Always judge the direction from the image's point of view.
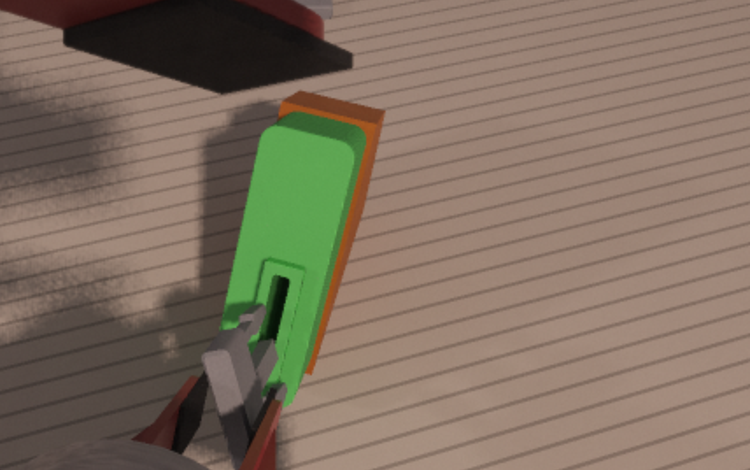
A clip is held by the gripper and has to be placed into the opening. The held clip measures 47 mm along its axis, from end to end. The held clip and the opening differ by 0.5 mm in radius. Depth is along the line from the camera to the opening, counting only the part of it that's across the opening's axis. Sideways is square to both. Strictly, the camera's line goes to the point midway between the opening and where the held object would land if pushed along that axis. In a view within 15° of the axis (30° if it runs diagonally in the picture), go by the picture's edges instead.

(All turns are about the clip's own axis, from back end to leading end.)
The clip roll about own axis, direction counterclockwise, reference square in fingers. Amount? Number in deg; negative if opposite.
+27
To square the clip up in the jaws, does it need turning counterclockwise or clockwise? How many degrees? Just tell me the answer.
clockwise, 27°
